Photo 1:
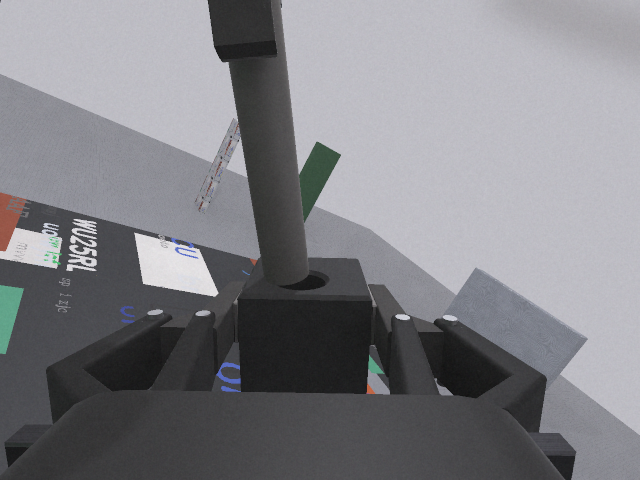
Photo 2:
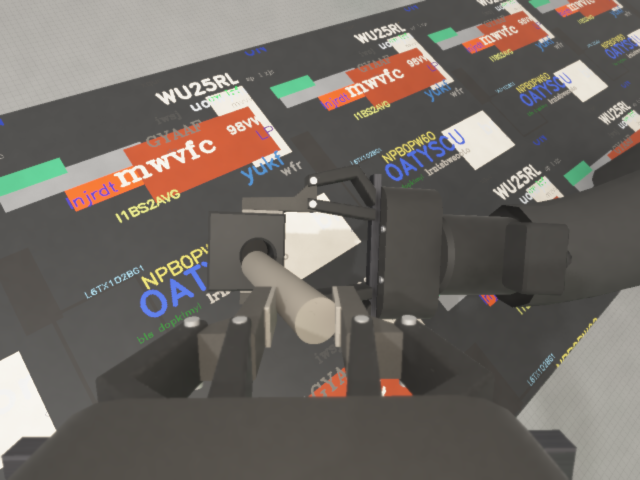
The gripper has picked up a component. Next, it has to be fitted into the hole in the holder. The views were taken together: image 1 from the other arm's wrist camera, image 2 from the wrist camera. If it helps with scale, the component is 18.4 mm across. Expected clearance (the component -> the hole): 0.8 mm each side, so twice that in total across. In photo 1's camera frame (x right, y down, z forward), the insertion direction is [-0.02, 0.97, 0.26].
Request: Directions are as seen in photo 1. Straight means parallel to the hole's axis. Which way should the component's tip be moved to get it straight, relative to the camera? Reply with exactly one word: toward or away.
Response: toward
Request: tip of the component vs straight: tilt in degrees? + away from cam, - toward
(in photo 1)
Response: +9°
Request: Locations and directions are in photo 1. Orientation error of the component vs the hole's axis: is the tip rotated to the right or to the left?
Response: Right
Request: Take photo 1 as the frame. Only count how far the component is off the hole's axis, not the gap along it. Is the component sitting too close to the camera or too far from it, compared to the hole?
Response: Too far
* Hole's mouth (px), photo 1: (301, 279)
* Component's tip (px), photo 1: (286, 273)
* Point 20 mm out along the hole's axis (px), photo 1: (301, 231)
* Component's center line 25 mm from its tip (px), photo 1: (278, 216)
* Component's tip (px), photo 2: (256, 265)
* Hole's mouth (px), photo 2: (258, 255)
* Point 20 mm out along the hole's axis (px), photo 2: (261, 259)
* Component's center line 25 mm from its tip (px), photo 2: (267, 275)
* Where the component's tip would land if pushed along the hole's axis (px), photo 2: (256, 265)
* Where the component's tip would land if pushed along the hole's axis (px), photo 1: (286, 277)
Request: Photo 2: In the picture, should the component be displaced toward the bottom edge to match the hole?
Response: No
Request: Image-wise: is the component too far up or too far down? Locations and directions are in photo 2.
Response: Too far down
